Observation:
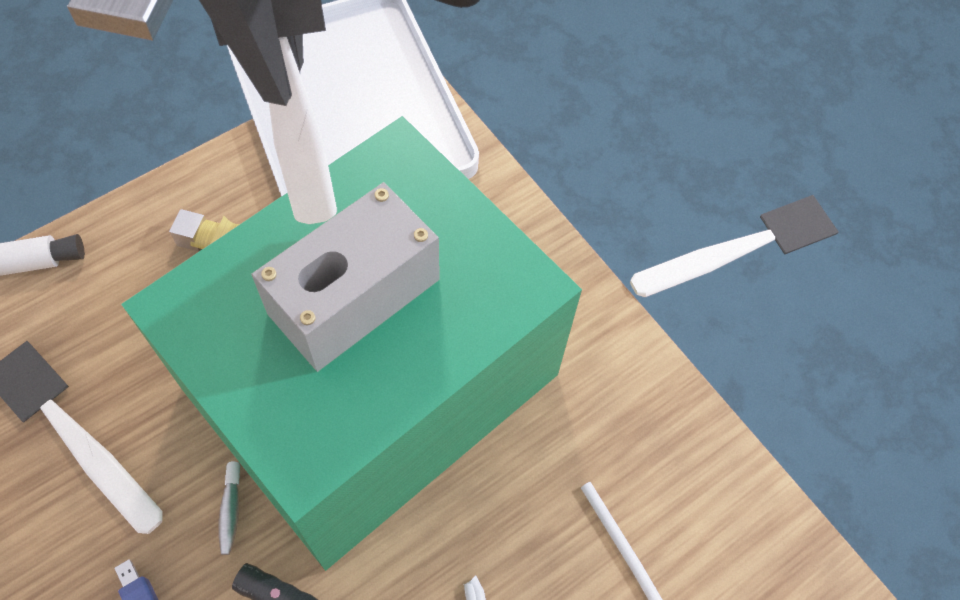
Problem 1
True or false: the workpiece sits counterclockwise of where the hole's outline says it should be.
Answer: False.

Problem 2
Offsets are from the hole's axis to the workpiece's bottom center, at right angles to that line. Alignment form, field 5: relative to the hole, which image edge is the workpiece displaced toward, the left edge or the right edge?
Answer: Right edge

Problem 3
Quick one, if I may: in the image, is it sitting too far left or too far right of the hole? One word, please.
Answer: right

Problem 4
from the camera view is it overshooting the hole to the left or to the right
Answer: to the right

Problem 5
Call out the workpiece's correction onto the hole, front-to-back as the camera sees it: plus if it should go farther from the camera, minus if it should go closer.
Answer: +4.7 mm

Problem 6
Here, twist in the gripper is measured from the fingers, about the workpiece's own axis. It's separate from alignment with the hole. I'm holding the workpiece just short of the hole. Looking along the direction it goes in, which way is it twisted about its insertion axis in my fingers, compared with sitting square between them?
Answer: Counterclockwise

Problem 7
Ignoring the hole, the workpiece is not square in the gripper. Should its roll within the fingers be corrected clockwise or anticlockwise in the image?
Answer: Clockwise

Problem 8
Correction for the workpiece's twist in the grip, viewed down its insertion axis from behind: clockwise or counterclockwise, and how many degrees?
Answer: Clockwise 25°
